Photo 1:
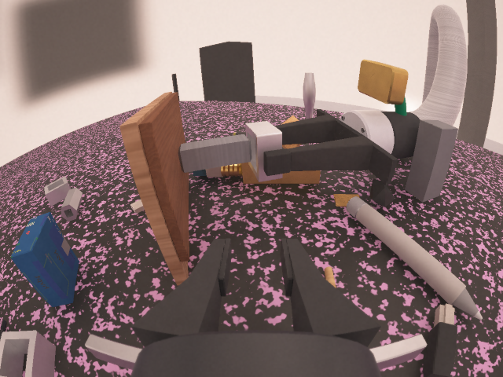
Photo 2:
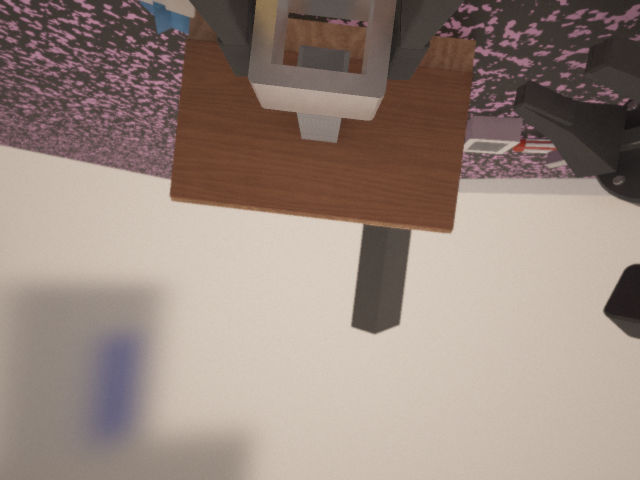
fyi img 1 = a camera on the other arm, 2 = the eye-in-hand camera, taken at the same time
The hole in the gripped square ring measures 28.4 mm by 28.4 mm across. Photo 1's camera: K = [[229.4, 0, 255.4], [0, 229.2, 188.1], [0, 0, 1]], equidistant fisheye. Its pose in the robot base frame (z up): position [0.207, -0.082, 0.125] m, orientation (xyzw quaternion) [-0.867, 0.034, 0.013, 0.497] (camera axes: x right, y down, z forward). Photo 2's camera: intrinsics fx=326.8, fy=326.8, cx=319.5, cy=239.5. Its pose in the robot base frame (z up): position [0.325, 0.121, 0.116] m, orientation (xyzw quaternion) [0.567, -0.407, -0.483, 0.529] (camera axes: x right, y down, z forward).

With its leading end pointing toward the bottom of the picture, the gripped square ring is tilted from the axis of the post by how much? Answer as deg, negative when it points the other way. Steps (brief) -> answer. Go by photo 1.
Leading end at [251, 151]
20 mm back along its center line: [273, 148]
If it were straight, that would be at [273, 148]
The difference has a component of 0.1 px toward the top of the picture
At about 1.13 px/mm, that's 0.1 / 1.13 = 0.1 mm
Its rear end leans asin(0.1 / 20) = 0° that way
So: 0
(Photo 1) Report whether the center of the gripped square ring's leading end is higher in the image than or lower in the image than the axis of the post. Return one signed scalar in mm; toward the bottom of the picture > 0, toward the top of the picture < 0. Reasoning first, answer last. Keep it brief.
Leading end at [251, 151], post at [249, 147]
Gap along the axis ≈ 1.8 mm
Pushed straight on, it lands at [249, 151]
Its miss has a component of 4.4 px toward the bottom of the picture
Scale that way ≈ 1.16 px/mm
Offset = 4.4 / 1.16 = 3.8 mm
So: 3.8
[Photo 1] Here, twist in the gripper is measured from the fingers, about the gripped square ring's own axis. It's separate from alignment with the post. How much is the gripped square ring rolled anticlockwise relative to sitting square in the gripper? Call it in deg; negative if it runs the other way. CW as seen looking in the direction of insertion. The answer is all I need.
-5
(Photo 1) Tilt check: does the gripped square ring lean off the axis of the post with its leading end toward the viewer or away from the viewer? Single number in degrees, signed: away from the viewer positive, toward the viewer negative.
0
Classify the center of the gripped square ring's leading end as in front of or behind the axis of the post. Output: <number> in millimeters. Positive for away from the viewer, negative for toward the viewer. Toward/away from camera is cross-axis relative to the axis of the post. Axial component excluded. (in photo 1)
1.4
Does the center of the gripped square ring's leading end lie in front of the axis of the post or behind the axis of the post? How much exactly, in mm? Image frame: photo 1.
Behind, 1.4 mm
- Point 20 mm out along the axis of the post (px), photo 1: [271, 144]
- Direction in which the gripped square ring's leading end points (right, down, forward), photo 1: [-0.97, 0.17, -0.18]
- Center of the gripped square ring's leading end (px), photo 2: [323, 57]
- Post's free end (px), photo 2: [322, 71]
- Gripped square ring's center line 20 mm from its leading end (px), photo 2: [324, 21]
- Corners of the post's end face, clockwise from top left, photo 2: [304, 48], [344, 53], [339, 94], [299, 89]
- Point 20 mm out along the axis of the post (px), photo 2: [322, 38]
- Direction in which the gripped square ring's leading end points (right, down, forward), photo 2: [0.00, -0.03, 1.00]
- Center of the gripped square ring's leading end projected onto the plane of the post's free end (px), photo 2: [323, 60]
